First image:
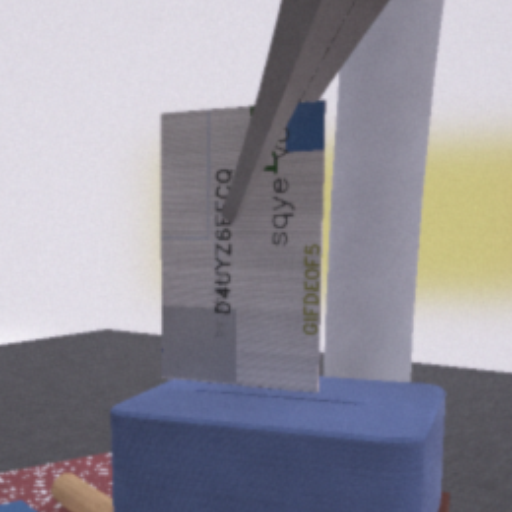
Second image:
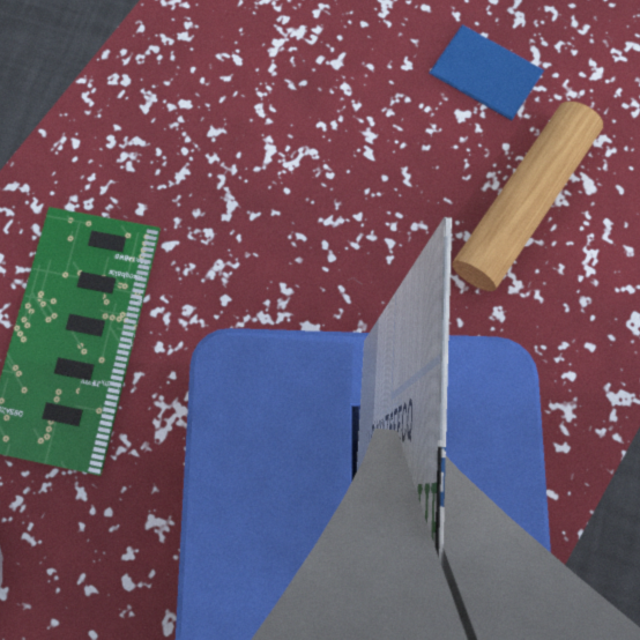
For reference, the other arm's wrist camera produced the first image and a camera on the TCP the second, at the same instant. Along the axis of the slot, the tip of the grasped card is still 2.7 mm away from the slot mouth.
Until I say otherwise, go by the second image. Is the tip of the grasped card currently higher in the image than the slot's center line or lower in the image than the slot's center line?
higher

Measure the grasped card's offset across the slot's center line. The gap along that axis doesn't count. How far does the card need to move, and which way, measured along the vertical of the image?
13.7 mm toward the bottom

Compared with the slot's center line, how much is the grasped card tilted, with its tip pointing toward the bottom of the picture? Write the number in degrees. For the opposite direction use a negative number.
0

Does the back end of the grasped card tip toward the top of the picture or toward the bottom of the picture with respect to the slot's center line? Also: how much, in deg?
0 deg

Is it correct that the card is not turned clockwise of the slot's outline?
No

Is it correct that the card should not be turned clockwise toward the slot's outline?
Yes

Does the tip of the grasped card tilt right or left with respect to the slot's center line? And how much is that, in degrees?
0 deg

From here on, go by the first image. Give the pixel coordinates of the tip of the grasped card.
(236, 385)

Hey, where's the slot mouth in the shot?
(277, 396)

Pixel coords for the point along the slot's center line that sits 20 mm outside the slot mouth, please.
(278, 333)

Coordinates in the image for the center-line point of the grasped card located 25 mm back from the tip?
(237, 307)

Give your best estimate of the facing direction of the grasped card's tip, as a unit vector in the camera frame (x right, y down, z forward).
[0.00, 0.99, 0.16]

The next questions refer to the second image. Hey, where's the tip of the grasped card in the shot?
(358, 471)

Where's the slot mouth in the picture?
(356, 541)

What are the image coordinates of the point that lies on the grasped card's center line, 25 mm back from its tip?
(373, 466)

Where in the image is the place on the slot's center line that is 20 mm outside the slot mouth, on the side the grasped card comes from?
(367, 546)

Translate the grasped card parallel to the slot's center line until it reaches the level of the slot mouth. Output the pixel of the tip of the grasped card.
(357, 471)

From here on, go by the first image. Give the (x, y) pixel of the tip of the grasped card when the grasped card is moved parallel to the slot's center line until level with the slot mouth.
(236, 393)
